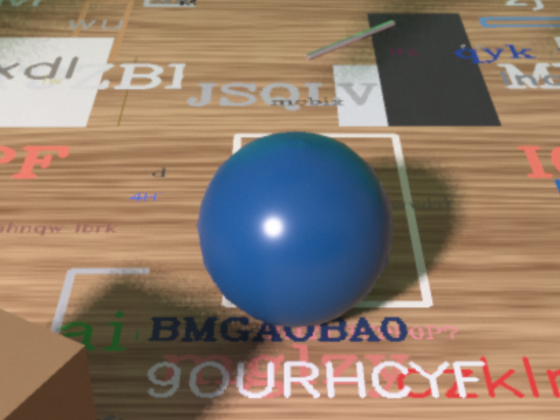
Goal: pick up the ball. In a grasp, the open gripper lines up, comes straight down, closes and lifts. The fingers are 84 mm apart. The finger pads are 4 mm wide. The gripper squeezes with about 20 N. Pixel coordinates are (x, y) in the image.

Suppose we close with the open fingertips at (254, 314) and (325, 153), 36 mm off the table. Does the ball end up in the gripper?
Yes
